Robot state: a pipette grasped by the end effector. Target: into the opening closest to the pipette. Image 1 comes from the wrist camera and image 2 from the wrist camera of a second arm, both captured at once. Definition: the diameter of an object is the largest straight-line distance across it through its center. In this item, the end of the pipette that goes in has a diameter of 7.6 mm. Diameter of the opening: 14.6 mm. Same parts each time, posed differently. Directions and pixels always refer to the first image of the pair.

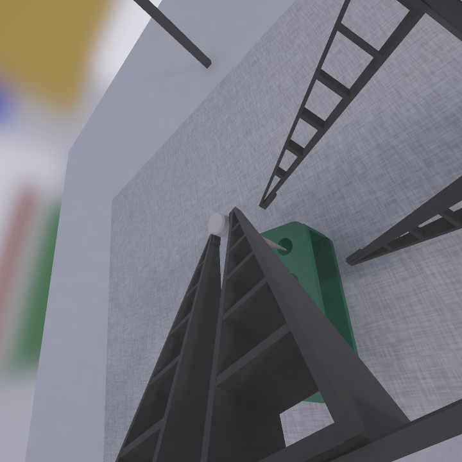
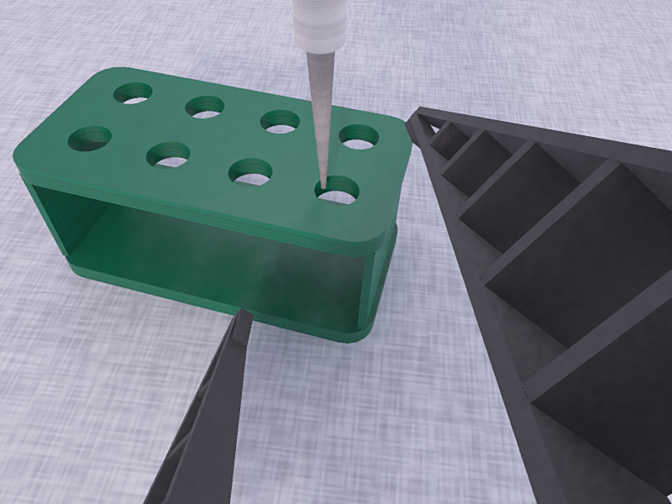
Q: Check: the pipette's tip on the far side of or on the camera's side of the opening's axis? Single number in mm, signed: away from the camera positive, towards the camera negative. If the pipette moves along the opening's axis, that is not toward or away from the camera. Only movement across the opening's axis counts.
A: -4
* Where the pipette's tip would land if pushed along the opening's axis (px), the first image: (287, 250)

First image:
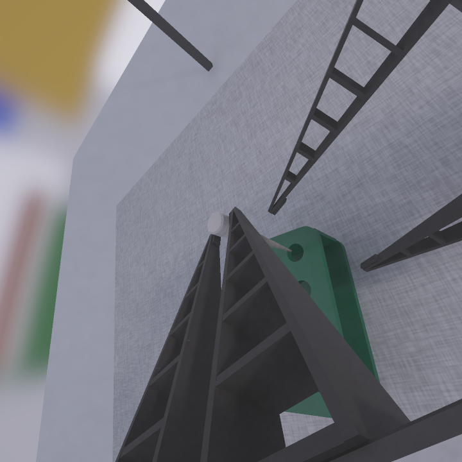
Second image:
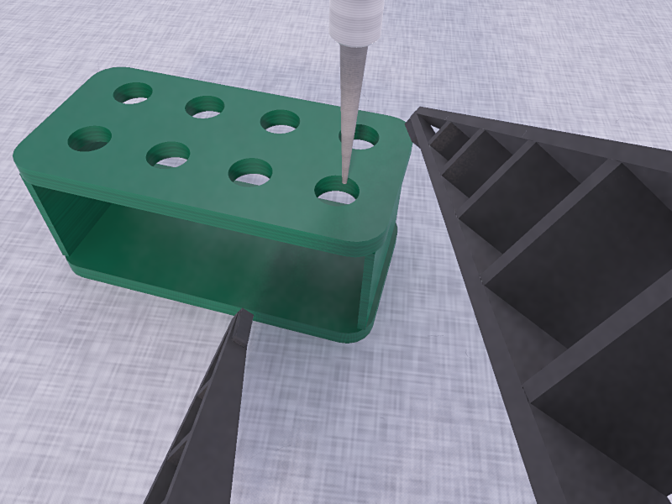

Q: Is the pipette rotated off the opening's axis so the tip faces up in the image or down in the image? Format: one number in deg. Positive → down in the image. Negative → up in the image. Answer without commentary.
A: 1

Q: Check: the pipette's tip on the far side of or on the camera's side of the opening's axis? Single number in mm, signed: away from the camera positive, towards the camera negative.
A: 3
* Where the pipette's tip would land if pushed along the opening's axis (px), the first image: (291, 251)
